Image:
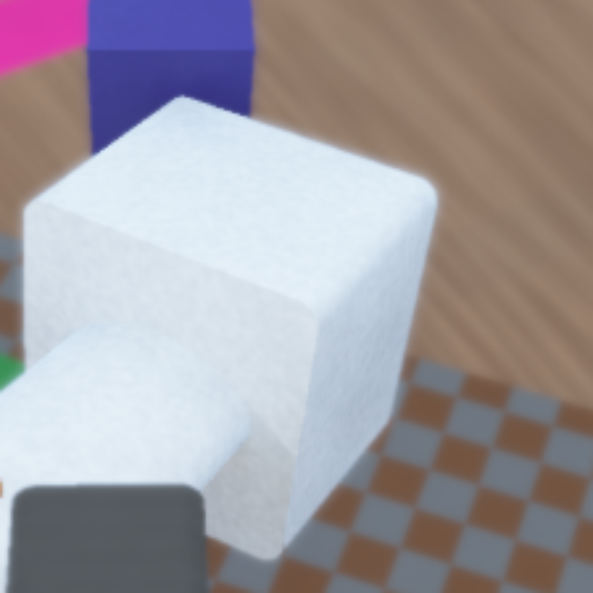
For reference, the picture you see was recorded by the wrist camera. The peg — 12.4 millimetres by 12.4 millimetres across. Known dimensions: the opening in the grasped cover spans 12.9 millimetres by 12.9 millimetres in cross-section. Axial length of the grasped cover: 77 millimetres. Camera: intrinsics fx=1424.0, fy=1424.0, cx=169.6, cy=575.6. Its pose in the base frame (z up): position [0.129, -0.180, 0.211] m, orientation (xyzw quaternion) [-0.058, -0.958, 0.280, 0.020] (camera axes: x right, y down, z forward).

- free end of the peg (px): (170, 118)
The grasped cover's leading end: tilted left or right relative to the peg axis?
right
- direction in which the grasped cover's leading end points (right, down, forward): [0.52, -0.58, 0.63]
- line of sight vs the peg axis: 40 degrees
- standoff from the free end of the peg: 8.0 mm
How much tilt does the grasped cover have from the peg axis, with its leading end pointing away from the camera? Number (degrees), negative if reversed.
17
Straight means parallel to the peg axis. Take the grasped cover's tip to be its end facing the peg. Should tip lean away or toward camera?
toward
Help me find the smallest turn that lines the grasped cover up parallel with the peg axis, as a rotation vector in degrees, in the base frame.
[-13, 1, 32]
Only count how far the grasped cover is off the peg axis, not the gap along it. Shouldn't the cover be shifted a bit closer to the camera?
Yes
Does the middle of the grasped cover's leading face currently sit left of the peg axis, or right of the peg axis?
right
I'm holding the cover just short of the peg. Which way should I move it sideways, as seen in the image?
Left.
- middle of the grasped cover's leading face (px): (283, 267)
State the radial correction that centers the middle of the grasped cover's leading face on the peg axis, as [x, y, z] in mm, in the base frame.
[8.8, -1.0, 7.8]
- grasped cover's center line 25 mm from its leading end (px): (111, 431)
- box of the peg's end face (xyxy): [86, 49, 255, 180]
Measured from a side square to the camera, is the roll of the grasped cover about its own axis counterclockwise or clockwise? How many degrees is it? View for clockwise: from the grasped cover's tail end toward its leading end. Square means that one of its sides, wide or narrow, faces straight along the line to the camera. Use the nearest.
counterclockwise, 32 degrees
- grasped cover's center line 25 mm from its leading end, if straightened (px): (303, 529)
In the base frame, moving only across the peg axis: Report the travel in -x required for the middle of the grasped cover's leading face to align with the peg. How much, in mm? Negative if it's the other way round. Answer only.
-8.8
